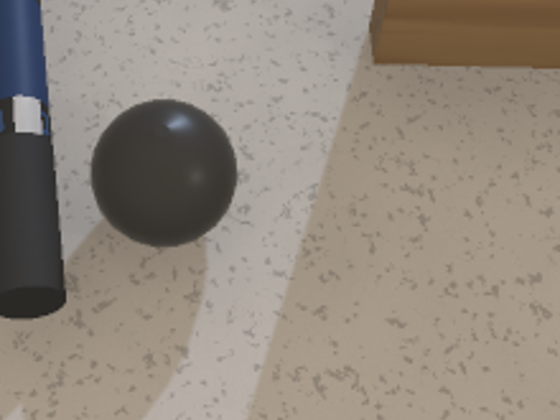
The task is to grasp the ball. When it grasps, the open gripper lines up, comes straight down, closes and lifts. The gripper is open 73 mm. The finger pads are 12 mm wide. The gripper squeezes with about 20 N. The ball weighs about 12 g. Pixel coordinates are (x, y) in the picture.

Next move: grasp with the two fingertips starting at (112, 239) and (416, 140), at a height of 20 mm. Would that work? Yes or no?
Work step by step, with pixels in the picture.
Way in: clear.
The fingers overlap it by 12 mm from their tips.
They only catch its edge, so the first finger pushes it aside.
Answer: No
